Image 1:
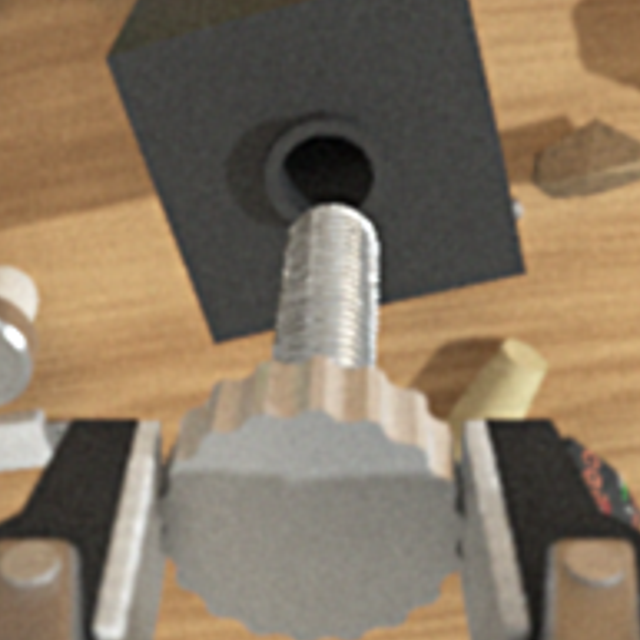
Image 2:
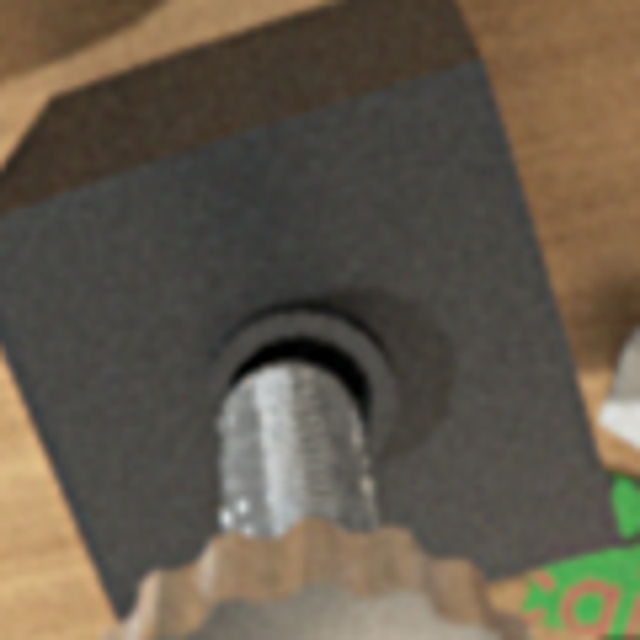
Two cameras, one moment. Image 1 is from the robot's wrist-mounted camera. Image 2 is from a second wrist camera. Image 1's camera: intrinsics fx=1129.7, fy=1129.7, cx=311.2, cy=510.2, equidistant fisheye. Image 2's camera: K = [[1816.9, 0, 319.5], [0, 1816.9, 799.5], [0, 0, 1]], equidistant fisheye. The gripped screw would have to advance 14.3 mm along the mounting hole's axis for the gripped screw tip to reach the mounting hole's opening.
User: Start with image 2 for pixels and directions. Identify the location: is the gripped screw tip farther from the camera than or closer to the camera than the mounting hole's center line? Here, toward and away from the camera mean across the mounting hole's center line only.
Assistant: Closer

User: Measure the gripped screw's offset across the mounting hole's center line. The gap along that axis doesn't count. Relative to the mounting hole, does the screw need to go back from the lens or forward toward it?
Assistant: Back from the lens, 3.3 mm.

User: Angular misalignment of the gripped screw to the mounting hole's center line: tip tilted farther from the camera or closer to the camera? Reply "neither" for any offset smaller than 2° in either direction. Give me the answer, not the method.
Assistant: neither

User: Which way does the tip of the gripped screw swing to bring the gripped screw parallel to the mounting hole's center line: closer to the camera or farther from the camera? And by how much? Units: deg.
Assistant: 0°

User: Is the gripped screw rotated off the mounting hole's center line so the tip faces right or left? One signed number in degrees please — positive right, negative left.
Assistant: -3
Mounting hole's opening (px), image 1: (326, 177)
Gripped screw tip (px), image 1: (331, 243)
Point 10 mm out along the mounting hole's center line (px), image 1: (327, 206)
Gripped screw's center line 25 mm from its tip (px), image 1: (324, 342)
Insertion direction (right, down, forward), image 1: [0.00, -0.65, 0.76]
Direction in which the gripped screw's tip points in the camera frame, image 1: [0.05, -0.65, 0.76]
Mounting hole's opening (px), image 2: (300, 403)
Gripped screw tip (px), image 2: (289, 427)
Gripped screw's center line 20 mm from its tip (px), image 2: (297, 525)
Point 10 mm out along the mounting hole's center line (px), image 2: (299, 444)
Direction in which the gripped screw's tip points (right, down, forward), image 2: [-0.05, -0.55, 0.83]
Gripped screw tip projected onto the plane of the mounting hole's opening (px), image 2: (292, 369)
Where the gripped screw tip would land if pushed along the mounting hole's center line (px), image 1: (330, 198)
